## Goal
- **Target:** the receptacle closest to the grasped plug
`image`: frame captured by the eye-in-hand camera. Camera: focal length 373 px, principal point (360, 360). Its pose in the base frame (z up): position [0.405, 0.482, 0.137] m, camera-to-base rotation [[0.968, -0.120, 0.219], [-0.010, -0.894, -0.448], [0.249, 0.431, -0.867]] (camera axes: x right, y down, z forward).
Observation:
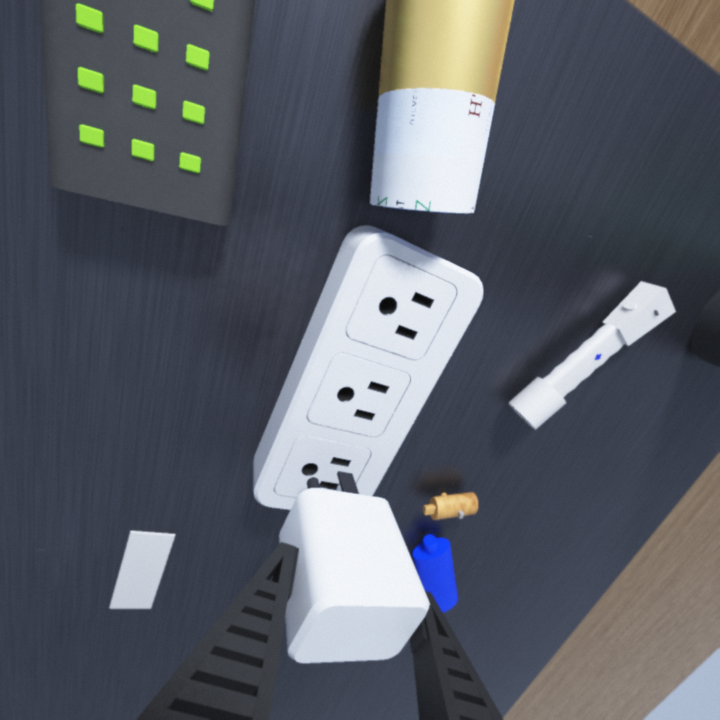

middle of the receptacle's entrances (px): (323, 471)
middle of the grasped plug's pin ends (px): (326, 483)
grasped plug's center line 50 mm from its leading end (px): (357, 612)
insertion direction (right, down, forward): [-0.25, -0.43, 0.87]
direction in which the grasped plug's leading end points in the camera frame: [-0.25, -0.43, 0.87]

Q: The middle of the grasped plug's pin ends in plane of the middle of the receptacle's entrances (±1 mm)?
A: no
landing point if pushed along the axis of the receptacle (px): (323, 472)

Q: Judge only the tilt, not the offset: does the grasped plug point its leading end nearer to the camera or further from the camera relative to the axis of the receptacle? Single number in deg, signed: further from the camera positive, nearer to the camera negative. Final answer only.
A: 0

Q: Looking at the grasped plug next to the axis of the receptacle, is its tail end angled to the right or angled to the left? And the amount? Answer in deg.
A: 0°

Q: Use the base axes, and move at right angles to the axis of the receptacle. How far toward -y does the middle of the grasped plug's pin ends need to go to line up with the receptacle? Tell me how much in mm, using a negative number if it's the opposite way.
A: -0.1

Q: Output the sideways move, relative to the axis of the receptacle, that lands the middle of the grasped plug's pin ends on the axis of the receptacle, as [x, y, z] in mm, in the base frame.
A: [-0.1, 0.1, 0.0]
